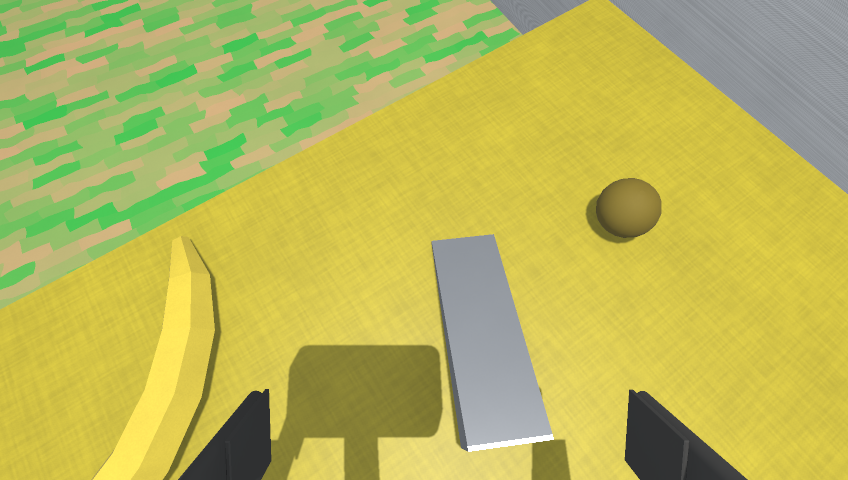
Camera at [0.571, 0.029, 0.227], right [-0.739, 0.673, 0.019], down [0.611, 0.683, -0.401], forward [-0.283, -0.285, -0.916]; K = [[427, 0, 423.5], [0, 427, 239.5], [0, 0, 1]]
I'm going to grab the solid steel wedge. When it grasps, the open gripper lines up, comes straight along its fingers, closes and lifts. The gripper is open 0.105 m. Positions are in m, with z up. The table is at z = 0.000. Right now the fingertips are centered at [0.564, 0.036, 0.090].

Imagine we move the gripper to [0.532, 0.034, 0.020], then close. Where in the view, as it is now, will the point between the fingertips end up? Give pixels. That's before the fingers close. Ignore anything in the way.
[484, 372]

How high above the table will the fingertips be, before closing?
0.020 m

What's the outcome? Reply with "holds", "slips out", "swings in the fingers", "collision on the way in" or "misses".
holds

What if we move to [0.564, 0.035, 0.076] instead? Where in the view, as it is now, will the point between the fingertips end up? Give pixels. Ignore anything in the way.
[445, 424]
